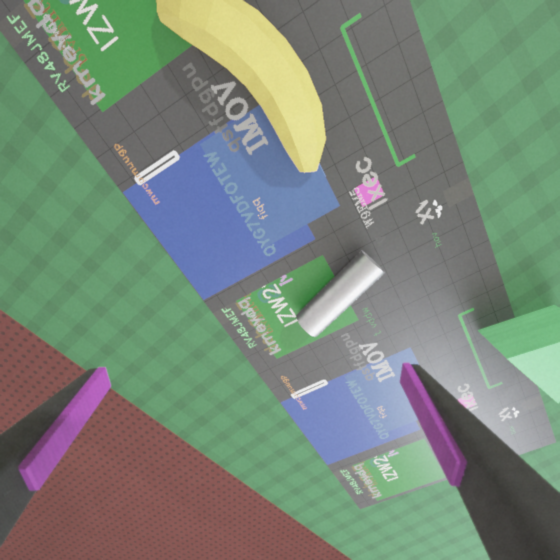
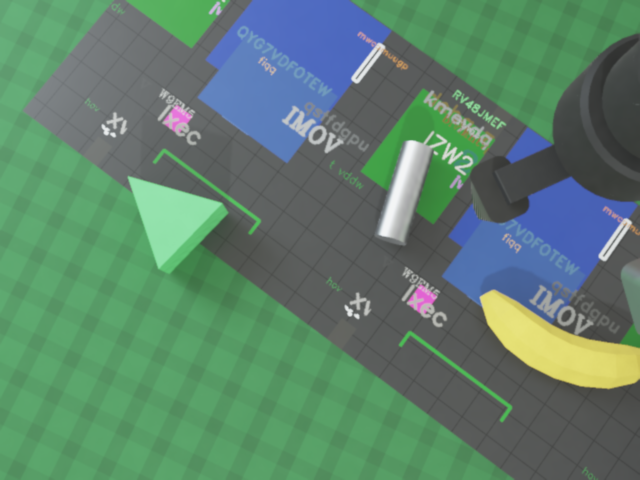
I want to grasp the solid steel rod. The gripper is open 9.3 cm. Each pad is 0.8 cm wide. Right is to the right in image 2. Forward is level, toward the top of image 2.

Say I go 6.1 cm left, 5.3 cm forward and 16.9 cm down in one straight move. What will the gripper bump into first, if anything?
The table
